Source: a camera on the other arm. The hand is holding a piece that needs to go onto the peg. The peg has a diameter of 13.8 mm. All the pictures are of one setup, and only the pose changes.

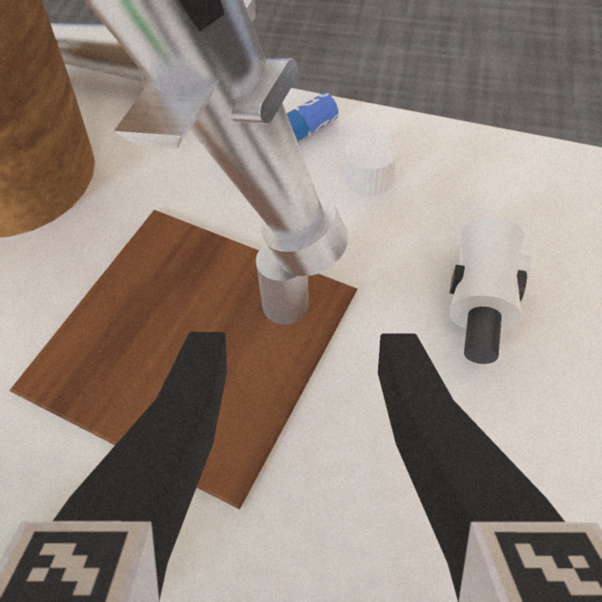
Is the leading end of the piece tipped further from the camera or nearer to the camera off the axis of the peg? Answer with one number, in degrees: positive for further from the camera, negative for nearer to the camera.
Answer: -2
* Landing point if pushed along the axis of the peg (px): (312, 258)
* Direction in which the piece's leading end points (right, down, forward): [0.36, 0.53, 0.77]

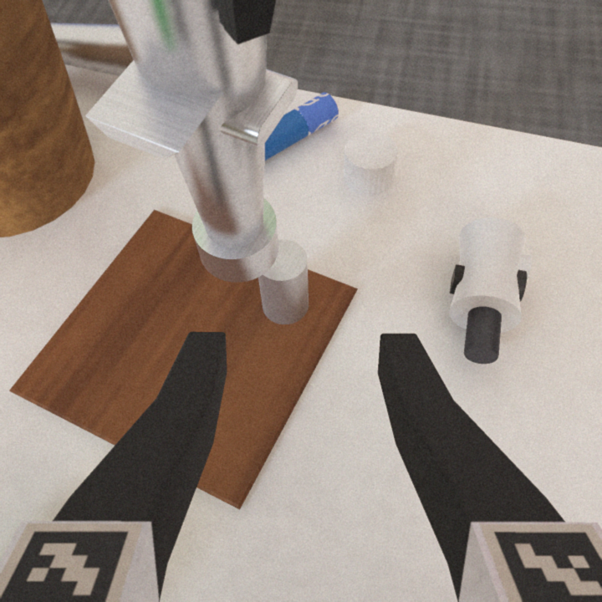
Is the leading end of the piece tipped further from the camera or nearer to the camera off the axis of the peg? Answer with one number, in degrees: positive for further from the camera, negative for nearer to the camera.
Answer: 5
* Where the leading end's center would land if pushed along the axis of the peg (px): (244, 276)
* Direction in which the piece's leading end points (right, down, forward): [0.02, 0.47, 0.88]

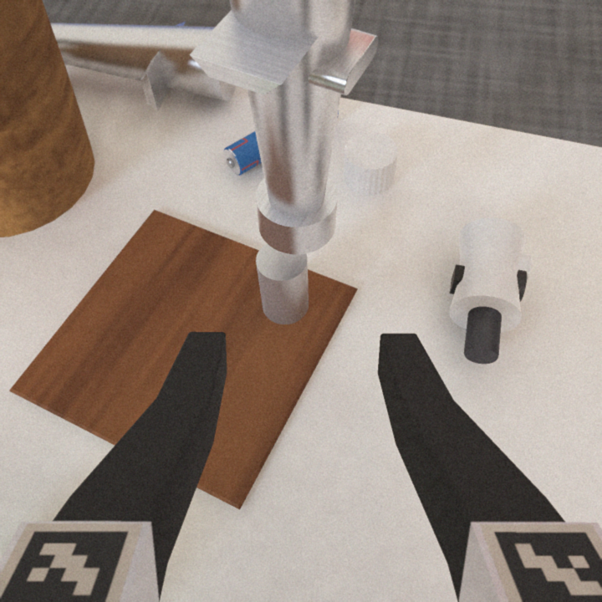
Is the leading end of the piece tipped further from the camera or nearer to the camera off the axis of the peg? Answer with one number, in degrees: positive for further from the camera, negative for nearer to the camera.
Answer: 0
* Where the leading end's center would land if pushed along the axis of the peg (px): (298, 252)
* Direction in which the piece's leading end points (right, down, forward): [0.01, 0.54, 0.84]

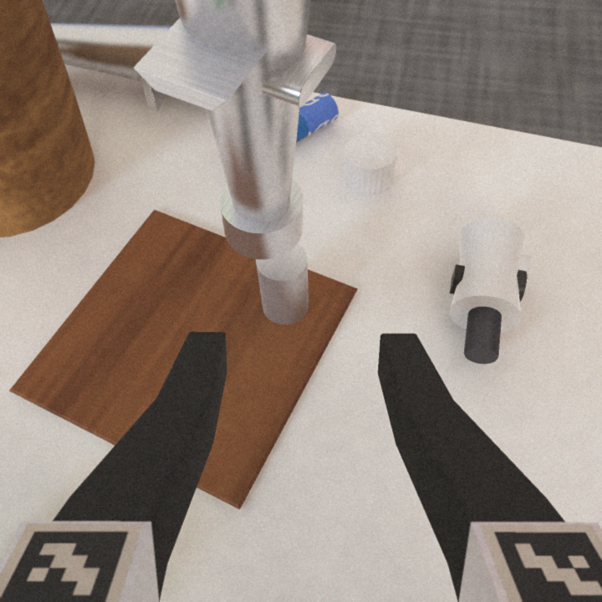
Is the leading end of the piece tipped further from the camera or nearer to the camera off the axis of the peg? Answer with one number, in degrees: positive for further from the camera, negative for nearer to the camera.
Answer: 2
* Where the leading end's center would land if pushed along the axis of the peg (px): (267, 260)
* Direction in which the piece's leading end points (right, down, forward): [0.00, 0.51, 0.86]

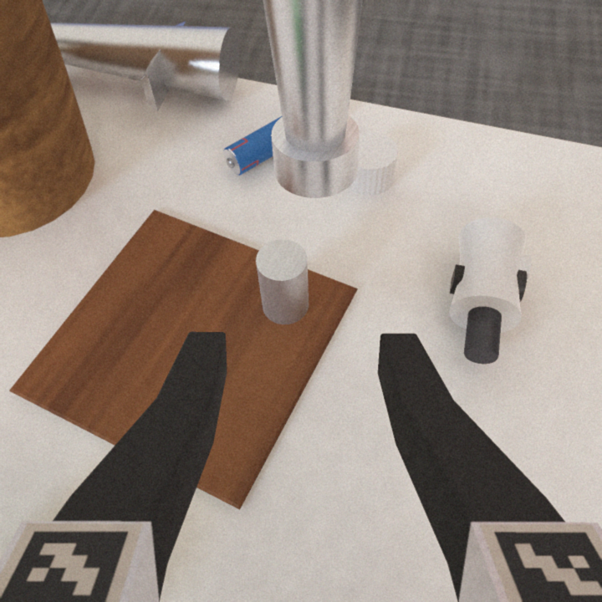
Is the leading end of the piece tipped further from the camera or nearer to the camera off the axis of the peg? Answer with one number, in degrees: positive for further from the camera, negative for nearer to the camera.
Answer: -5
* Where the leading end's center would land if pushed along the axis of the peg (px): (316, 241)
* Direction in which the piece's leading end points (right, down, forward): [0.03, 0.62, 0.79]

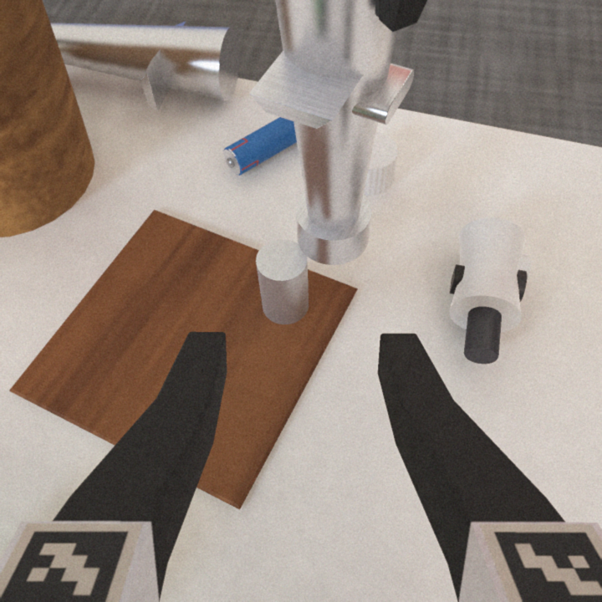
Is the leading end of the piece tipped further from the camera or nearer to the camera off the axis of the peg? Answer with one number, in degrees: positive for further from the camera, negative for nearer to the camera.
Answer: 0
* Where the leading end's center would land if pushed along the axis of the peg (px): (332, 236)
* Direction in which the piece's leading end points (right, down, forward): [0.03, 0.54, 0.84]

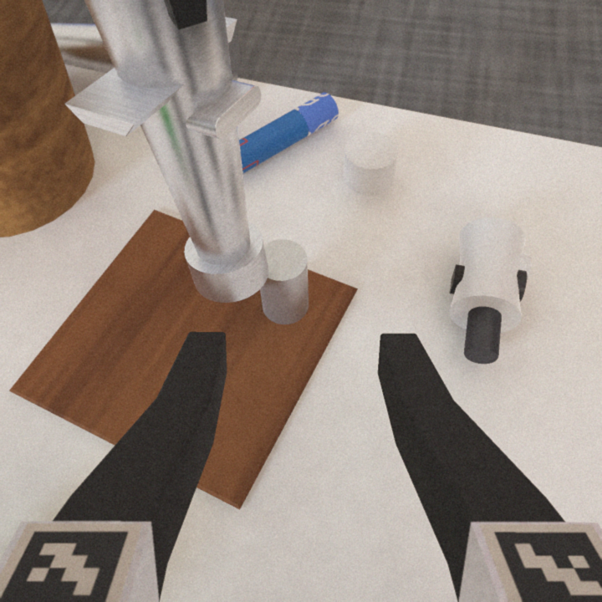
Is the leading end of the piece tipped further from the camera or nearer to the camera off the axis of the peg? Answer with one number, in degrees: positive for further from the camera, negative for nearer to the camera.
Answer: -9
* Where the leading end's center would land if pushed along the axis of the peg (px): (232, 278)
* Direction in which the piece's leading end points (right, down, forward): [0.10, 0.65, 0.75]

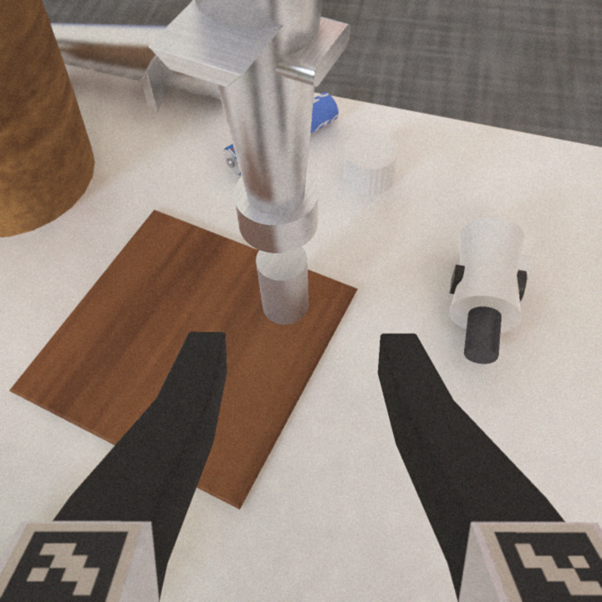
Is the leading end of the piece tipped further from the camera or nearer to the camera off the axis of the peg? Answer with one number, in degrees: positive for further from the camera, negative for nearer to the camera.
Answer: 0
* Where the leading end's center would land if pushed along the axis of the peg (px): (281, 259)
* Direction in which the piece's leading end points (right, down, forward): [0.03, 0.54, 0.84]
